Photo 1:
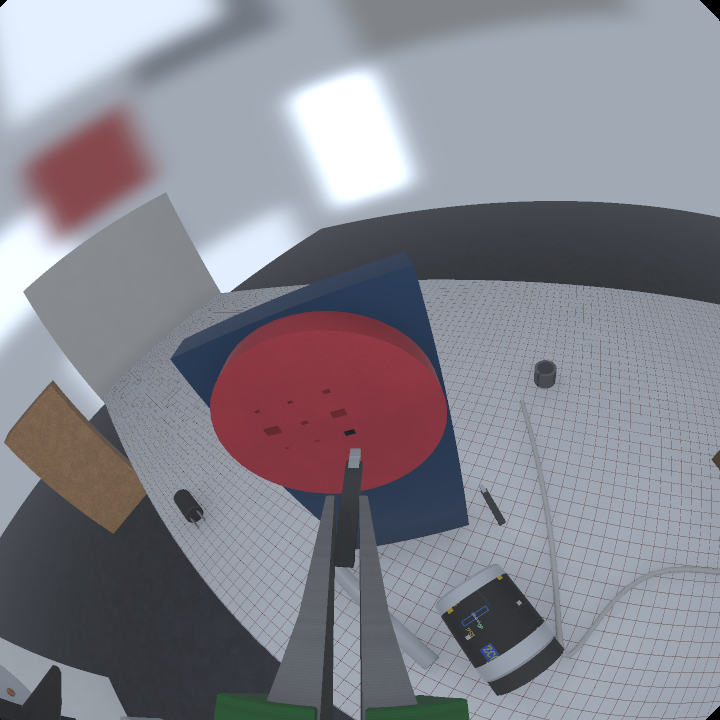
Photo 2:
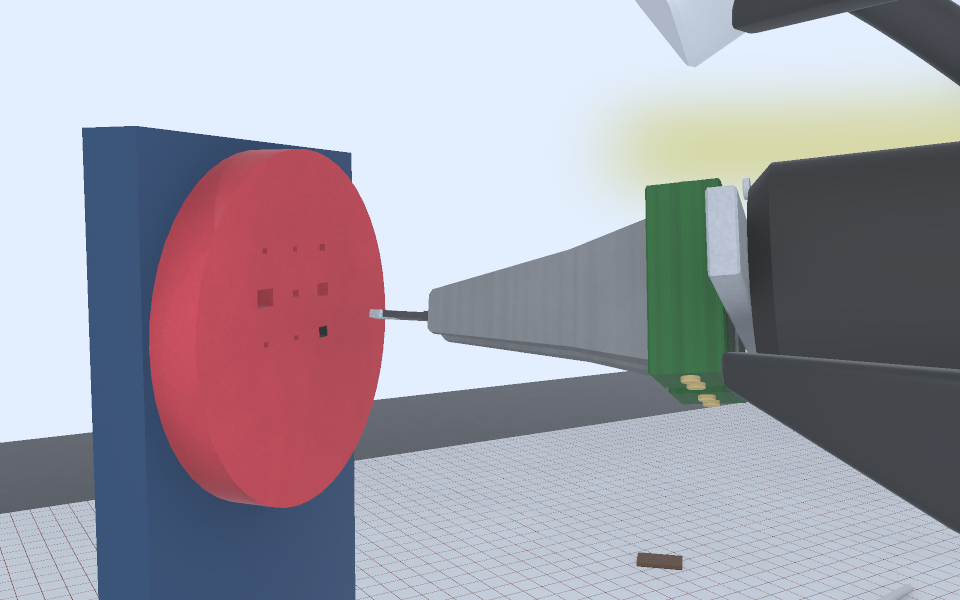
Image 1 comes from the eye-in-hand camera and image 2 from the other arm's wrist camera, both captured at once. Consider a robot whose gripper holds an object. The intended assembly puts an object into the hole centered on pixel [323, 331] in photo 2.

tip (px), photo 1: (355, 450)
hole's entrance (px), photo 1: (349, 432)
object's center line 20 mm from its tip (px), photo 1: (350, 500)
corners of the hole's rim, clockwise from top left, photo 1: (343, 431), (353, 429), (355, 433), (346, 435)
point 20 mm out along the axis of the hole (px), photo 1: (351, 474)
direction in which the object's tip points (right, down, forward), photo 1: [0.09, -0.62, 0.78]
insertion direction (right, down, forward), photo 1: [-0.04, -0.60, 0.80]
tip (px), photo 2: (373, 313)
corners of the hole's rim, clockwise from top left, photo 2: (319, 327), (326, 326), (327, 335), (319, 337)
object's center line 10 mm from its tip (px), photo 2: (403, 315)
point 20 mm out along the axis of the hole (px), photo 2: (387, 335)
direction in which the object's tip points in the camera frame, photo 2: [-0.88, -0.04, 0.47]
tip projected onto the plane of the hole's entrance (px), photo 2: (329, 311)
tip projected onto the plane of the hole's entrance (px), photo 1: (354, 422)

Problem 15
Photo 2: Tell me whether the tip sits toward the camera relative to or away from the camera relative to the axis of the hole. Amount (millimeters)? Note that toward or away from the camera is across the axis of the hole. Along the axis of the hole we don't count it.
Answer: 3.1 mm away

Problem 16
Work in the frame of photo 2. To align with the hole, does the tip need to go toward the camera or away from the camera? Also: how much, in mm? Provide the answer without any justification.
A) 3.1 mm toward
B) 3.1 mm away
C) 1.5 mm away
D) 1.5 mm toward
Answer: A

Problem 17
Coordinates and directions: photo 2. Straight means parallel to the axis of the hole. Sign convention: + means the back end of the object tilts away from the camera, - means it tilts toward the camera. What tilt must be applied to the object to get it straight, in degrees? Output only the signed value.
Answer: +7

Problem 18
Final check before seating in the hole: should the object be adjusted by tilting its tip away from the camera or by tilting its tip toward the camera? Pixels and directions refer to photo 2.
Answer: It should be adjusted by tilting its tip 7° toward the camera.

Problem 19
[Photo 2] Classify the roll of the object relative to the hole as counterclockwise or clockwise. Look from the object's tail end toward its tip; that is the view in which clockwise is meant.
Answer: clockwise

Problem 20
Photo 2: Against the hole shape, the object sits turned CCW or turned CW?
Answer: CW

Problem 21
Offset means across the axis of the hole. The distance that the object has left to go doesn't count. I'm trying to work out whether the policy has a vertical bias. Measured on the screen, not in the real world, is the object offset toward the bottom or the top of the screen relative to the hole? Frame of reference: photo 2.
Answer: Top
